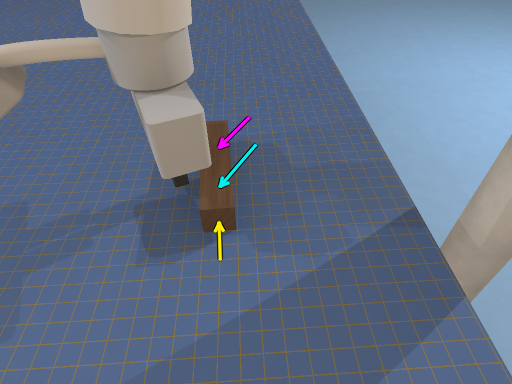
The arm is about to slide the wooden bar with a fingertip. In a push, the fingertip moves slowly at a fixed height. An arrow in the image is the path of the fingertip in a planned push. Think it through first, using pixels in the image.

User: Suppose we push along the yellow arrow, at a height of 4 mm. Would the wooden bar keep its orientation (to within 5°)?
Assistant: Center of mass: [217, 169]
Path: [220, 259] to [219, 222]
The line of the push goes through the center of mass.
That leaves almost no lever to turn it.
Answer: Yes.
